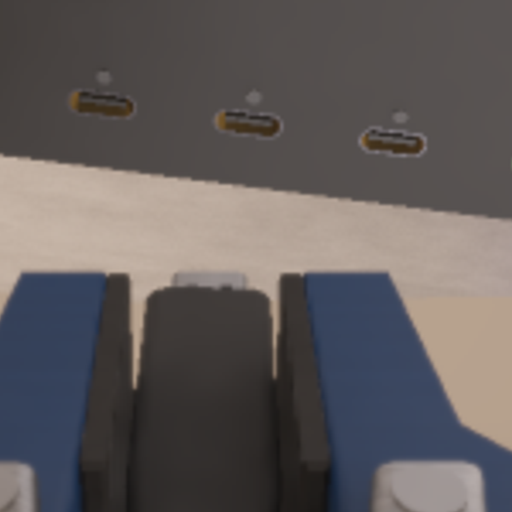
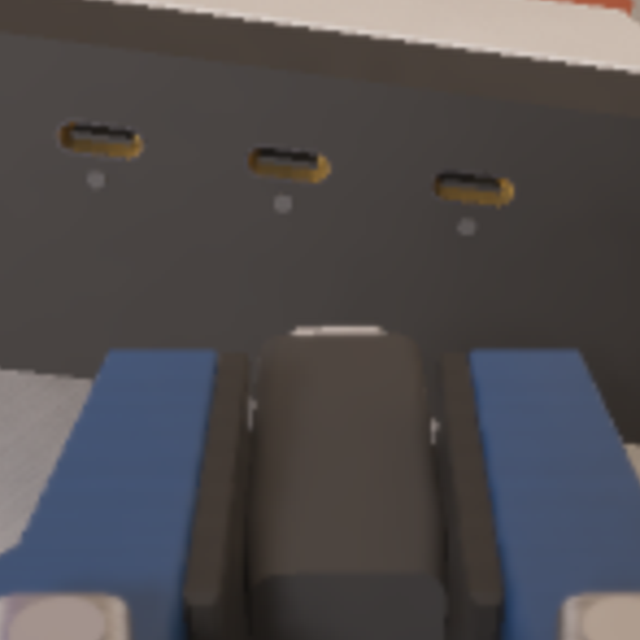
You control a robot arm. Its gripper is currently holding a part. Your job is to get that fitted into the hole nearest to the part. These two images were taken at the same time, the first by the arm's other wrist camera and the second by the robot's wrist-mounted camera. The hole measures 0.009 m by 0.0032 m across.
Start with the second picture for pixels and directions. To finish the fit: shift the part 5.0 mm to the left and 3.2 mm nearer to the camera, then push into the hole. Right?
No. Tilt the part's back end 3 degrees nearer to the camera, pivoting on its tip. Roll it 8 degrees clockwise, as seen from its back end. Then make that move, and guide it straight in.

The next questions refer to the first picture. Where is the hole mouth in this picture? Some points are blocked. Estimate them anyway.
(248, 123)

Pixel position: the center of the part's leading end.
(209, 280)

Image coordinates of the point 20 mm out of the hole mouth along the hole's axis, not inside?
(251, 202)

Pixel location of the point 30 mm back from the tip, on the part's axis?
(203, 484)

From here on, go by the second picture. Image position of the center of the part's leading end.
(337, 339)

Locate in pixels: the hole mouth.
(288, 164)

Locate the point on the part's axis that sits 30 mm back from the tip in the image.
(345, 546)

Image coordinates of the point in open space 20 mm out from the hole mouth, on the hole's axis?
(283, 223)

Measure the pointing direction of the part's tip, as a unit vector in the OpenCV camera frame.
[-0.02, -0.37, 0.93]

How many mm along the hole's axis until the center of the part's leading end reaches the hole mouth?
40.3 mm

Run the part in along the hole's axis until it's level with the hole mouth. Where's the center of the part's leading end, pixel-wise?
(333, 193)

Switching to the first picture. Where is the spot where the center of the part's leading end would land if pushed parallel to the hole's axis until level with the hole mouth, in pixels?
(213, 102)
